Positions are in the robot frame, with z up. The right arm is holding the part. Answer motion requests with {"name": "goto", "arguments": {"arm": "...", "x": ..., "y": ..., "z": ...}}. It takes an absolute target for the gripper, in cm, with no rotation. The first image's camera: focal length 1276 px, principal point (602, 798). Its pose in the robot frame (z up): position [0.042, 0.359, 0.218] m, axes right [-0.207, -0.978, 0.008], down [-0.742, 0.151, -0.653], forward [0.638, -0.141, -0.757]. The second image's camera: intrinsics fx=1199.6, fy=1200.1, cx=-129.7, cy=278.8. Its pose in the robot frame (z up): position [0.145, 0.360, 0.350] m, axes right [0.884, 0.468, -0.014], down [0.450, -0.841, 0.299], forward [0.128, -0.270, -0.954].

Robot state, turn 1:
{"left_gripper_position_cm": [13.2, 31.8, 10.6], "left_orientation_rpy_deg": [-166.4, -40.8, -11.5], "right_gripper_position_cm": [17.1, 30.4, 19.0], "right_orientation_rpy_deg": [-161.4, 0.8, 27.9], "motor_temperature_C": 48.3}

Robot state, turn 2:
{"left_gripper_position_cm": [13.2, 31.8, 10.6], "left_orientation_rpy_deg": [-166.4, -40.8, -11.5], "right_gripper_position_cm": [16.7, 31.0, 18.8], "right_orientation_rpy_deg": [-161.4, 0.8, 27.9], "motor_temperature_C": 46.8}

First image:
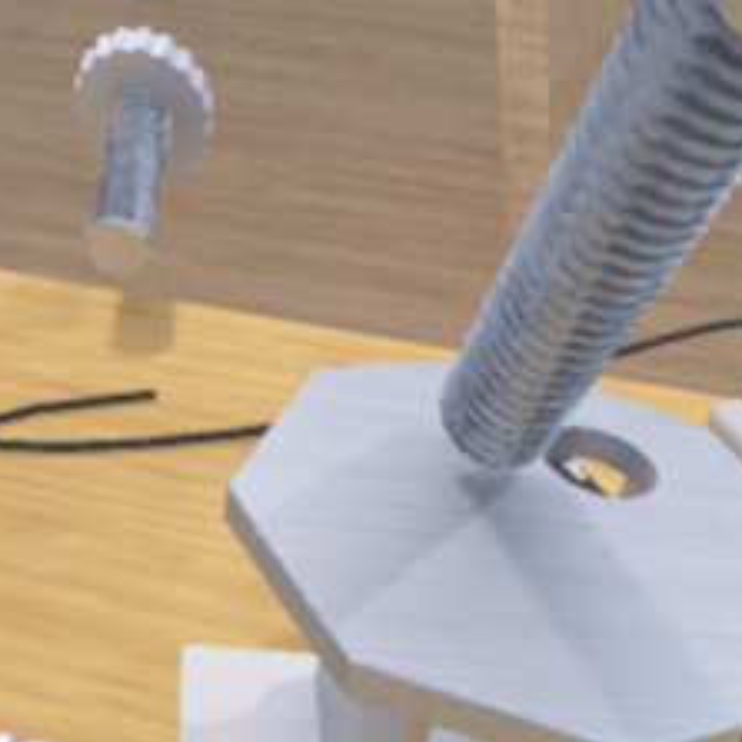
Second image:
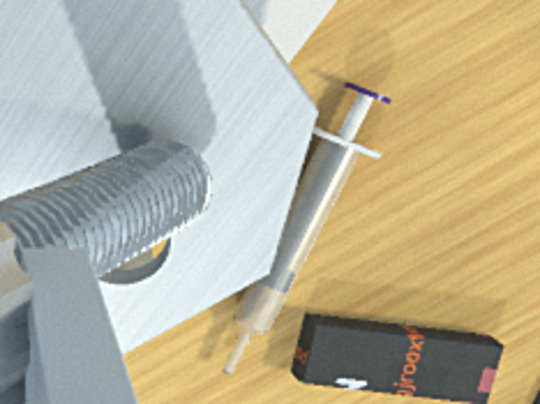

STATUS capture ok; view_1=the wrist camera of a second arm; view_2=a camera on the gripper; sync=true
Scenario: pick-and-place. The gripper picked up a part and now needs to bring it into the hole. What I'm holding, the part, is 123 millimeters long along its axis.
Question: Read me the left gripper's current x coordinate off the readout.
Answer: 13.2 cm
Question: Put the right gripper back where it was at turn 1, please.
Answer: {"name": "goto", "arguments": {"arm": "right", "x": 17.1, "y": 30.4, "z": 19.0}}
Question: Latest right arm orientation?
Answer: [-161.4, 0.8, 27.9]
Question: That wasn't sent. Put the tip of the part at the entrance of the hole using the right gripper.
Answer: {"name": "goto", "arguments": {"arm": "right", "x": 16.9, "y": 29.2, "z": 17.6}}
